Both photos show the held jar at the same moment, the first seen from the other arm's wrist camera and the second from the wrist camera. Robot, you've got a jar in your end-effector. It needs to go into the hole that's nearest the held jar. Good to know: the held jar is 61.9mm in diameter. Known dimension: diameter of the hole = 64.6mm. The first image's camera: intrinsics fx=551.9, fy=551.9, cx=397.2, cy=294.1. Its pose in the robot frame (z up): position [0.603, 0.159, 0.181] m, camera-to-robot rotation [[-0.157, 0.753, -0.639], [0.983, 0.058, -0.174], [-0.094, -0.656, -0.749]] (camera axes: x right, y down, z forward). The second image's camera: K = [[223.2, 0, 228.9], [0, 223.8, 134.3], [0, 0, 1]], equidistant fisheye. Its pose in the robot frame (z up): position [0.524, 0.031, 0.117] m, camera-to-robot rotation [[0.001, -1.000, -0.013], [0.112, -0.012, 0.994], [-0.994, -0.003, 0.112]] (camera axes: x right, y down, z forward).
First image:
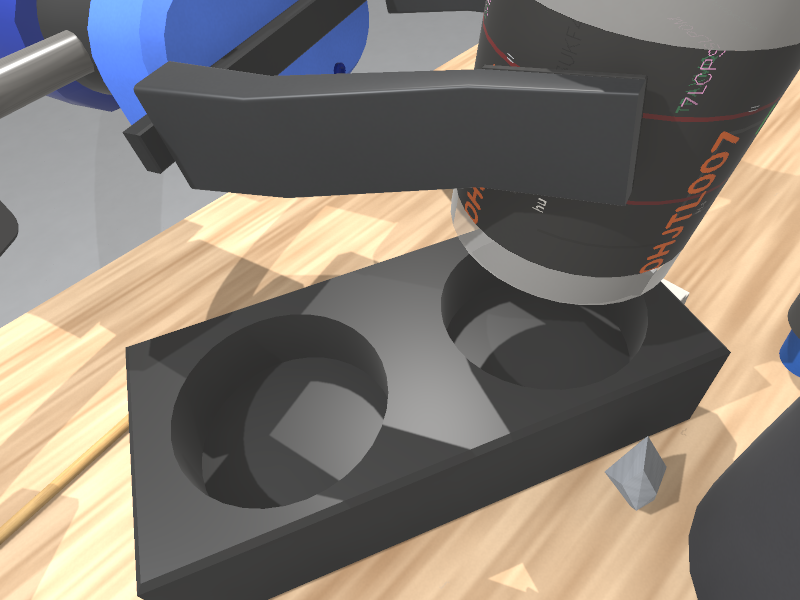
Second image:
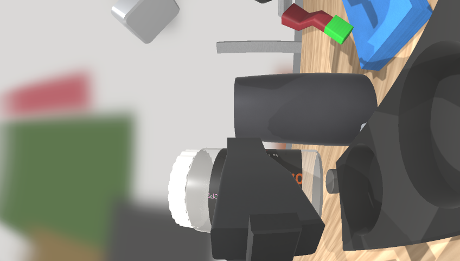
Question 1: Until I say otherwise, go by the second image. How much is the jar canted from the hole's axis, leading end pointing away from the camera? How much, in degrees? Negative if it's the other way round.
-8.5

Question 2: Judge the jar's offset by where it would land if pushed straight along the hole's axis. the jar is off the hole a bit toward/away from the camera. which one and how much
away, 2.5 mm

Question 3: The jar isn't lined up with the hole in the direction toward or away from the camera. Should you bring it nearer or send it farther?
Nearer

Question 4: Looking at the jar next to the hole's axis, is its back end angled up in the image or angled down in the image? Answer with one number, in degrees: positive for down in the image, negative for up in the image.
-2.5

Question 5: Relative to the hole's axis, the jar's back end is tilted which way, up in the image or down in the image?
Up
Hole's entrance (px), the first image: (541, 303)
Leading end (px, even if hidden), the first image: (558, 223)
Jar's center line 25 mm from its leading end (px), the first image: (587, 149)
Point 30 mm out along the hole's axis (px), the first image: (551, 234)
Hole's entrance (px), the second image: (359, 189)
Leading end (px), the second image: (316, 195)
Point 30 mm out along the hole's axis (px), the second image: (319, 192)
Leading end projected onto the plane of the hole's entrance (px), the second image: (357, 192)
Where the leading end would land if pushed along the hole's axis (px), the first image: (546, 297)
